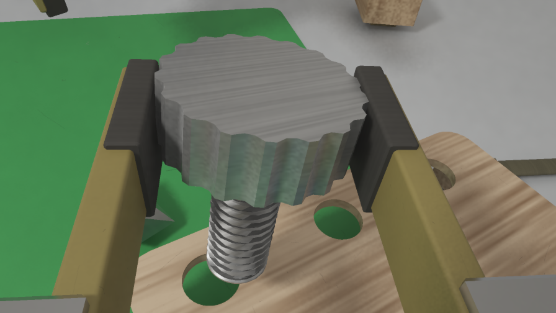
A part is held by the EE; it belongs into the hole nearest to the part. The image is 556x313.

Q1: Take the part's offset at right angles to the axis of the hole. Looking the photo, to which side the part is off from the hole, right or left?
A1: Right
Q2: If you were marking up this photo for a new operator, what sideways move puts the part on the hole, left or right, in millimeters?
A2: Left, 8 mm
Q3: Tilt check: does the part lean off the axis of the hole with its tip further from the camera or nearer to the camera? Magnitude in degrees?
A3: 5.7 degrees nearer
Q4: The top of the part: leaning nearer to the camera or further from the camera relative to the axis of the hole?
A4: further
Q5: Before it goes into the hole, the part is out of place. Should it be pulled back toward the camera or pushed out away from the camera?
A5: Pushed out
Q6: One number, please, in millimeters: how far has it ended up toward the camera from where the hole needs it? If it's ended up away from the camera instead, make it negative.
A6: +4 mm
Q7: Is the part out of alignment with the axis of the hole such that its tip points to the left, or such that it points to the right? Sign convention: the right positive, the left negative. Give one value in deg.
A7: -4.7
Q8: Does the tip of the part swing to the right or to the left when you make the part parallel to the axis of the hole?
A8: right
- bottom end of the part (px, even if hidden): [236, 259]
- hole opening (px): [211, 278]
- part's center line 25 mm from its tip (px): [245, 204]
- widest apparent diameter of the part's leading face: 56 px
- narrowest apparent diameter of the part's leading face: 46 px
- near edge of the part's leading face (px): [237, 283]
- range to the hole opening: 15.5 cm
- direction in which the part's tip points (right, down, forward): [-0.16, 0.77, 0.61]
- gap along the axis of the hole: 18 mm
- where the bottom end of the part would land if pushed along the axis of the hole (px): [235, 286]
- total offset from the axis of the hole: 9 mm
